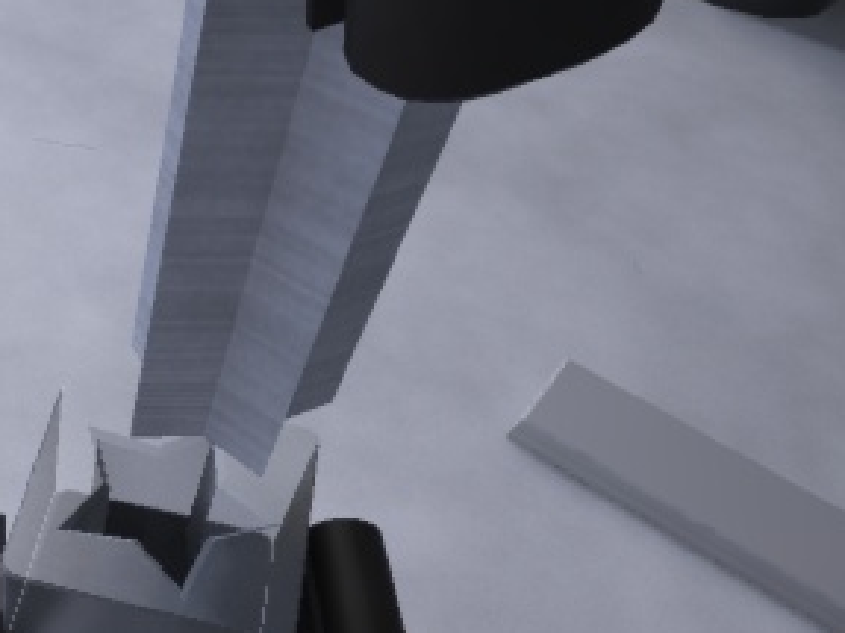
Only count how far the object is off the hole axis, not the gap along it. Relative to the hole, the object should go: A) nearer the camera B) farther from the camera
A

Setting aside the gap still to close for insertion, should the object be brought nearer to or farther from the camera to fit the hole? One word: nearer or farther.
nearer

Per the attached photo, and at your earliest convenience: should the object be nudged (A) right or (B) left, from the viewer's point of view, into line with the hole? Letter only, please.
B

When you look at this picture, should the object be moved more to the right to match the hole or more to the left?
left

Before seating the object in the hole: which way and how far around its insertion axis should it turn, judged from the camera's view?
clockwise 11°

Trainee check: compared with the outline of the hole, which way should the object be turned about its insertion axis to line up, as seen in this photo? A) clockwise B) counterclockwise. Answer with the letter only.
A
